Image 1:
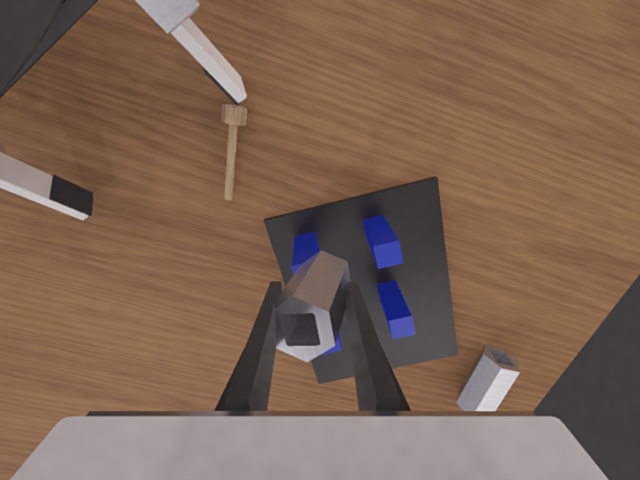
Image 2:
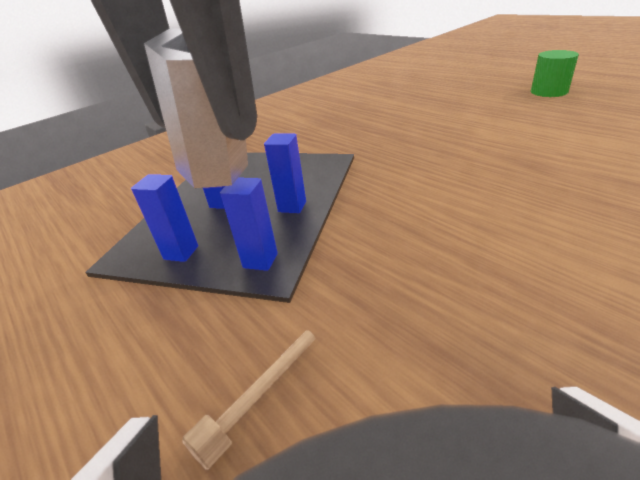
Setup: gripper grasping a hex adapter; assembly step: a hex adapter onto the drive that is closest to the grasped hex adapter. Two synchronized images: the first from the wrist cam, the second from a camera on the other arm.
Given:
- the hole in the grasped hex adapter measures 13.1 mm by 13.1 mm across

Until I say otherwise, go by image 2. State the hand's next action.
Tilt the hex adapter's tail end 6 degrees left and 13 degrees to the far side, pivoting on its leading end. Twist it 3 degrees counterclockwise, as seen from its tail end. Shift the hex adapter 8 mm right and 5 mm to the near side. Then slide it straight on.

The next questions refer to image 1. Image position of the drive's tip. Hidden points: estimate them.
(306, 274)

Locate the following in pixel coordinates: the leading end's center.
(325, 276)

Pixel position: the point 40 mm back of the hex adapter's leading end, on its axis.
(304, 321)

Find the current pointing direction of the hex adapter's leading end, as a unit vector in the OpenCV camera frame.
[0.21, -0.32, 0.92]

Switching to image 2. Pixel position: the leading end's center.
(212, 168)

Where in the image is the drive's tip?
(240, 185)

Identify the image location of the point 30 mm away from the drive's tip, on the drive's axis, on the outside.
(220, 109)

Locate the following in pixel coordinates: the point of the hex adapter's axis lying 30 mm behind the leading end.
(200, 94)

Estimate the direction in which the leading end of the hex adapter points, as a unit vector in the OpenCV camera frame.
[-0.07, 0.67, 0.74]

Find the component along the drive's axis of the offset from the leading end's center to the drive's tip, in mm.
8 mm

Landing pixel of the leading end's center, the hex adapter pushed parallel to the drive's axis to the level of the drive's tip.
(218, 185)

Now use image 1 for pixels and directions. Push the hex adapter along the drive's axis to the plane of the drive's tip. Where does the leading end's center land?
(325, 268)
